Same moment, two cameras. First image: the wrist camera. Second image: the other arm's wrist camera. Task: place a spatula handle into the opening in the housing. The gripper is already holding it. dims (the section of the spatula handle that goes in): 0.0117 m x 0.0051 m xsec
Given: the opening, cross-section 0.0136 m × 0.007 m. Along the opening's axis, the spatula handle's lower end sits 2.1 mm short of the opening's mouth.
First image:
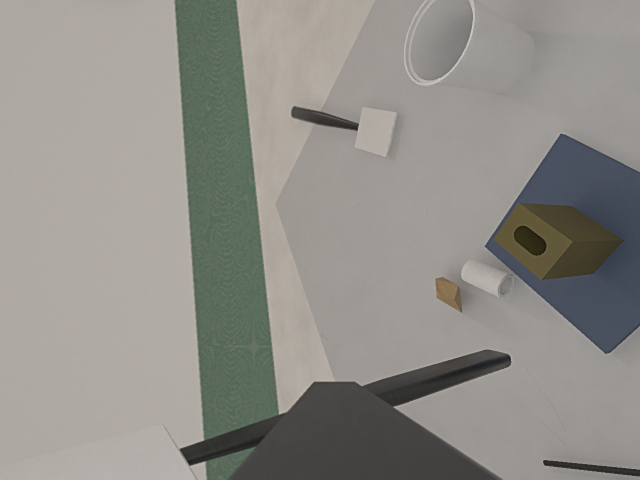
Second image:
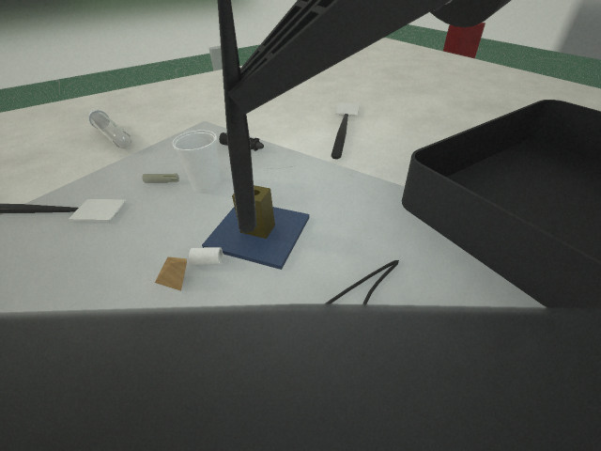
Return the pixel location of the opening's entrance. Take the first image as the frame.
(529, 240)
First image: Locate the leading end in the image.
(502, 356)
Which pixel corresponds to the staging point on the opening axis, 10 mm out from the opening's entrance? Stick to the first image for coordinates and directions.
(513, 240)
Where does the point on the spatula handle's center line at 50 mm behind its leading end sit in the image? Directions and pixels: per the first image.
(414, 384)
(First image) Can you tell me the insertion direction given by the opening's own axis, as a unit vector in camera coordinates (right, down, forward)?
[0.86, -0.01, 0.51]
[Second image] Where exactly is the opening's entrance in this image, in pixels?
(251, 192)
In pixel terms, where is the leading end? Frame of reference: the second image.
(248, 230)
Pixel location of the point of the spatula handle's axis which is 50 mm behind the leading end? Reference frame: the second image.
(240, 160)
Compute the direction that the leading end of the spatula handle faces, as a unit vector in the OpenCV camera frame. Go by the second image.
[-0.03, 0.77, 0.64]
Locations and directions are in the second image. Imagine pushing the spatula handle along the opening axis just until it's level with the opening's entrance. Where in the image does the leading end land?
(248, 233)
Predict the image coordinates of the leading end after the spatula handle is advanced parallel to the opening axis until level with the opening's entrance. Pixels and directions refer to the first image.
(505, 355)
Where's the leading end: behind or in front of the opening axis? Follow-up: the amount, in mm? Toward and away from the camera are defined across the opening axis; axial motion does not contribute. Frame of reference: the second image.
in front, 45.4 mm
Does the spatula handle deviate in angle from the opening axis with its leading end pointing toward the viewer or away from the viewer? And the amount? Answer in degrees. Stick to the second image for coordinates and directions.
toward, 1°
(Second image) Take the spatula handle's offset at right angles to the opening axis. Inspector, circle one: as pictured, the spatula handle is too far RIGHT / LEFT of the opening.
Left
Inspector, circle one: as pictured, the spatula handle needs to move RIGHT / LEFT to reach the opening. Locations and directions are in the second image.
Right
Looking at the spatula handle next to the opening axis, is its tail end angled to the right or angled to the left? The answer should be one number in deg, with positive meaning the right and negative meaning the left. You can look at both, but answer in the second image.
4
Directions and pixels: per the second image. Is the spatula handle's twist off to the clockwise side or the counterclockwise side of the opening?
counterclockwise
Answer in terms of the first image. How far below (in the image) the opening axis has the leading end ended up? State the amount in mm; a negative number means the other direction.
40.5
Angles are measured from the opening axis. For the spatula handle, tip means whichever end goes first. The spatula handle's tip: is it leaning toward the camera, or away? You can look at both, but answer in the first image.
away
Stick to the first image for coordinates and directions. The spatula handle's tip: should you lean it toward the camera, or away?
toward
